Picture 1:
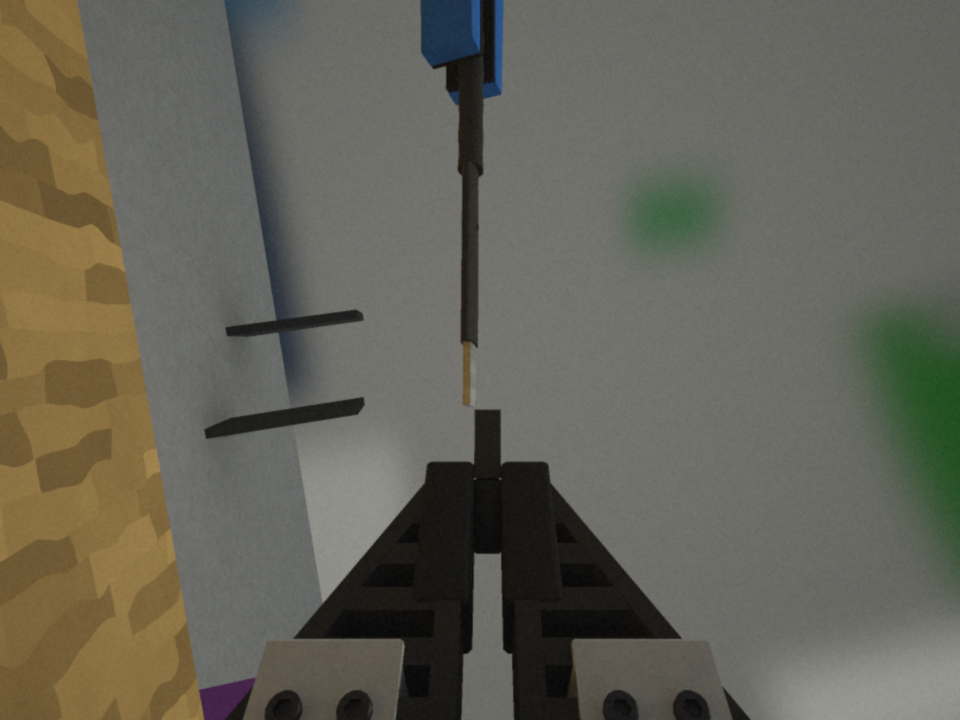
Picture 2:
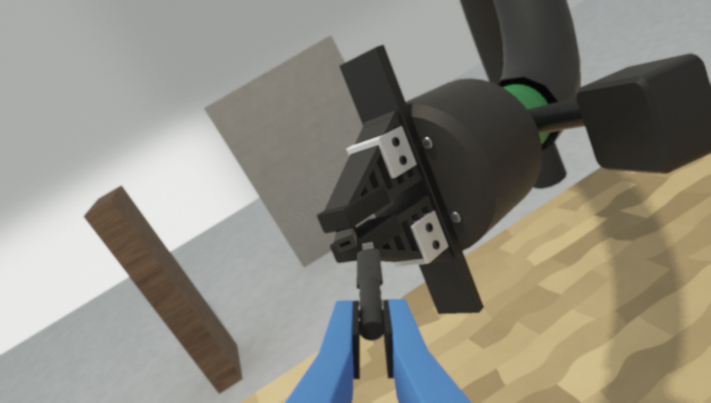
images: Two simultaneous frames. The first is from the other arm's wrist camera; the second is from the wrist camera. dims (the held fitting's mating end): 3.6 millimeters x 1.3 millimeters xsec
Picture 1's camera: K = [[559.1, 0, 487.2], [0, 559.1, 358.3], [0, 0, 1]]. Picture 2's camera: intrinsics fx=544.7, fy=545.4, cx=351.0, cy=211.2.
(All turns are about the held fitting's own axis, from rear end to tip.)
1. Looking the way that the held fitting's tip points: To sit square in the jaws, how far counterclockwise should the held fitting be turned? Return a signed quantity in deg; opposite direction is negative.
-8

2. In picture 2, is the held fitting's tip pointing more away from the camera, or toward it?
away
